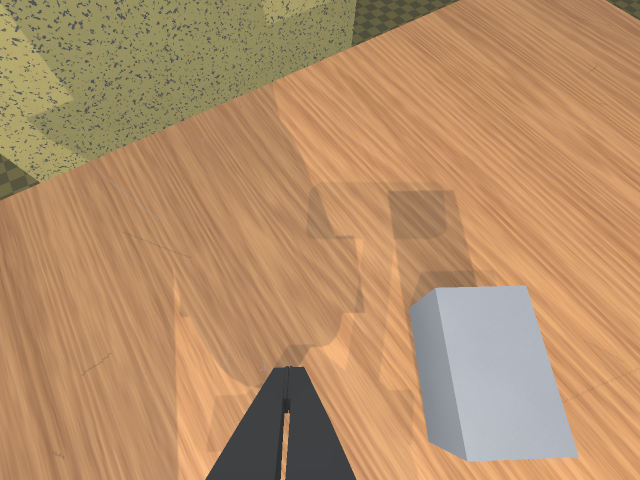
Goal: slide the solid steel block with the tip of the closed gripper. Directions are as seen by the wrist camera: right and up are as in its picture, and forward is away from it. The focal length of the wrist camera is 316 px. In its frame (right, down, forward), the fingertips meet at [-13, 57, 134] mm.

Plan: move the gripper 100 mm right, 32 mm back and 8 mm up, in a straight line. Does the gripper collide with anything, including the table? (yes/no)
yes
